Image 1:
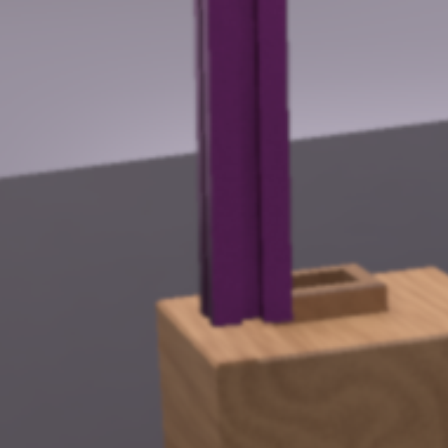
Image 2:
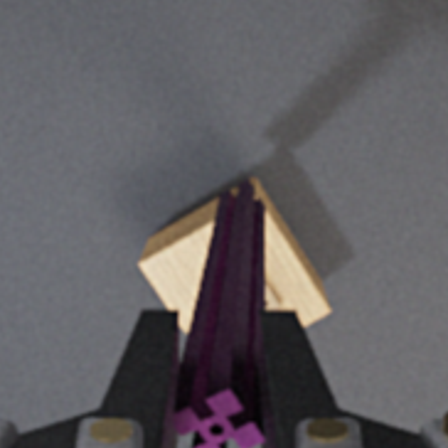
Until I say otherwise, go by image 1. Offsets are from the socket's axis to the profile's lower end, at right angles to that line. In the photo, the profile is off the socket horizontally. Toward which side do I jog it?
The right side
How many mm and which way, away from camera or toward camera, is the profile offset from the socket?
31 mm toward the camera.
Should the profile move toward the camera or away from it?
away
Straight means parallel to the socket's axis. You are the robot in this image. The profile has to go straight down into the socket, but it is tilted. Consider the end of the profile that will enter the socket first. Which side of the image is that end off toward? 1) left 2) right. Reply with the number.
1
